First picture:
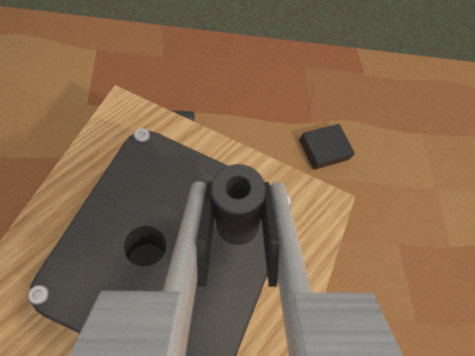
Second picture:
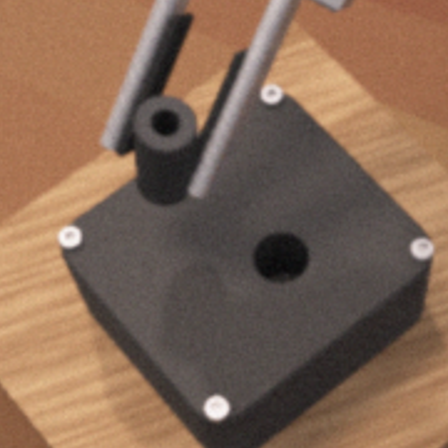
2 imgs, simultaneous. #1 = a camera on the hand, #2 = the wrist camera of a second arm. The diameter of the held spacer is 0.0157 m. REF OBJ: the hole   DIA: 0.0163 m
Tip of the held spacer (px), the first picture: [237, 223]
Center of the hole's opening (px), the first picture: [145, 245]
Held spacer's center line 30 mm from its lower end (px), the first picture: [238, 189]
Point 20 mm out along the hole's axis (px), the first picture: [143, 230]
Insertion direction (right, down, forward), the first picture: [-0.17, 0.41, 0.90]
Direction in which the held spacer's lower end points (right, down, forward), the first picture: [-0.01, 0.42, 0.91]
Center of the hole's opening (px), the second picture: [281, 257]
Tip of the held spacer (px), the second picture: [164, 179]
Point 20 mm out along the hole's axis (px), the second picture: [277, 223]
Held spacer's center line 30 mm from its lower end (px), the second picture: [165, 125]
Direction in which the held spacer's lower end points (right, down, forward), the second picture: [-0.14, 0.26, 0.96]
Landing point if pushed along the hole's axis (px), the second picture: [175, 221]
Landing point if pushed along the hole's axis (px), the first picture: [228, 241]
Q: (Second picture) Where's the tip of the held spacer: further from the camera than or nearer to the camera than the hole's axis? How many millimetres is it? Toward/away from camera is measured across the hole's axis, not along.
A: Further, 17.3 mm
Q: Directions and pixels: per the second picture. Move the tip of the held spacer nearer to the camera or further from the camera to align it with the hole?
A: Nearer
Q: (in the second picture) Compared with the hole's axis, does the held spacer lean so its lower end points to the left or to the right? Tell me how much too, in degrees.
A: Left, 7°
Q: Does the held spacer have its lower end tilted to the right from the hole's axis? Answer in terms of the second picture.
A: No
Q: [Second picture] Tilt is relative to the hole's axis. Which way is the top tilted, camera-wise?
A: Toward the camera.
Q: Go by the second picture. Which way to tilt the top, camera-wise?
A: Away from the camera.
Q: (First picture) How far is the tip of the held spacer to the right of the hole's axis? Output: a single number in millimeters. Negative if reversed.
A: 31.8
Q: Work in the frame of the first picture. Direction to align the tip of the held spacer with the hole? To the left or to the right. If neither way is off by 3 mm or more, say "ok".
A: Left
